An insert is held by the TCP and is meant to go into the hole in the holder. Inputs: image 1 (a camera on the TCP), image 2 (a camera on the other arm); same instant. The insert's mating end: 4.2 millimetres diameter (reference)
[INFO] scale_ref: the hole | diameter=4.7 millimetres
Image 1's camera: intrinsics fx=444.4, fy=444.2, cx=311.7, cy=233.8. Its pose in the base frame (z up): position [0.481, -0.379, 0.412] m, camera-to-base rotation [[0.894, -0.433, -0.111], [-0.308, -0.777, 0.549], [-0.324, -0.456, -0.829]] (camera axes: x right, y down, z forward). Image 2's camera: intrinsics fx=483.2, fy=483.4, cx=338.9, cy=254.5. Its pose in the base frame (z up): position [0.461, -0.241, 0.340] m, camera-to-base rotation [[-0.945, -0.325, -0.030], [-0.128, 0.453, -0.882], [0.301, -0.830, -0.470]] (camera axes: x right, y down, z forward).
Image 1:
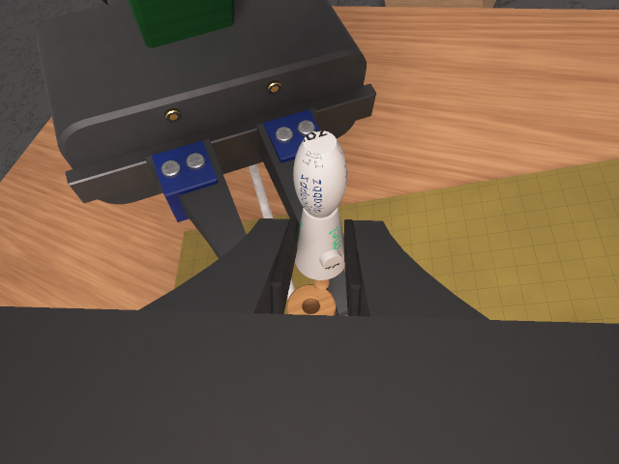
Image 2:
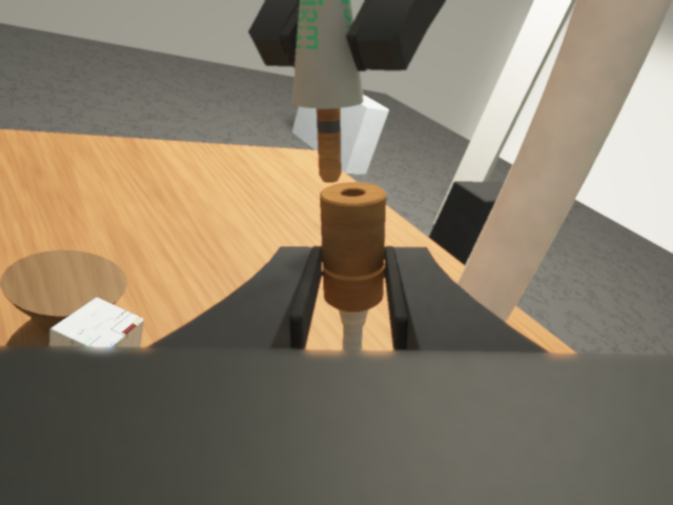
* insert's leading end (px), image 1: (321, 285)
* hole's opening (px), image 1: (311, 305)
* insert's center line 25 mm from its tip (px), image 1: (320, 230)
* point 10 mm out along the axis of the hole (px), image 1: (310, 287)
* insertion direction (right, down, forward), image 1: [0.02, 0.57, 0.82]
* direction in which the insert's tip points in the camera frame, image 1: [0.02, 0.57, 0.82]
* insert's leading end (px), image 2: (330, 180)
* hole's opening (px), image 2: (352, 192)
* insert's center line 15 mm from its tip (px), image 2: (328, 96)
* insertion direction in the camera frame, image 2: [0.02, 0.89, 0.46]
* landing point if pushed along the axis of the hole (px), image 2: (330, 197)
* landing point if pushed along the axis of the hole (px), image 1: (321, 291)

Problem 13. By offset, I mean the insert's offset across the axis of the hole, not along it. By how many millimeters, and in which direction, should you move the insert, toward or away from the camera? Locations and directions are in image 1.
4.0 mm toward the camera

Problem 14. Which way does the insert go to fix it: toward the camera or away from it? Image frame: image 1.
Toward the camera, 4.0 mm.
